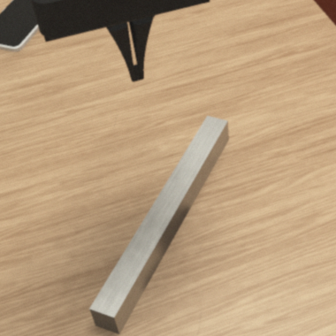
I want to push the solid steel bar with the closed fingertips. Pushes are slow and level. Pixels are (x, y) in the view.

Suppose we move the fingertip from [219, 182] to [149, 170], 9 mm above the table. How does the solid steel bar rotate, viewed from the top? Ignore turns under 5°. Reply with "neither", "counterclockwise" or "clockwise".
counterclockwise
